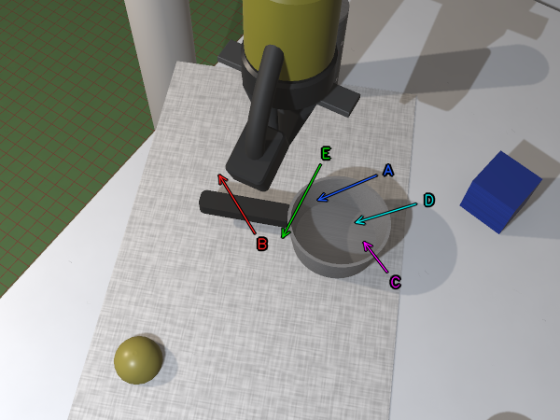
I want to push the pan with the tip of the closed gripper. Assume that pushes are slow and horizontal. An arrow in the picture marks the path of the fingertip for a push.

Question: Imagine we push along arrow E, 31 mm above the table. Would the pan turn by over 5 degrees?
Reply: Yes.
